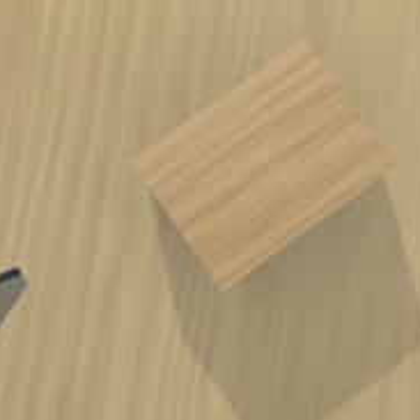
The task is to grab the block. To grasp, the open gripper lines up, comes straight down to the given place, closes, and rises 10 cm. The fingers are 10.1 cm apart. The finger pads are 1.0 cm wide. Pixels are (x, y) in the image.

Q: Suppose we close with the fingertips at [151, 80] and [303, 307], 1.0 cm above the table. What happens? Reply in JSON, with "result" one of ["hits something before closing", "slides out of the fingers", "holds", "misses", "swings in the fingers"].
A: {"result": "holds"}
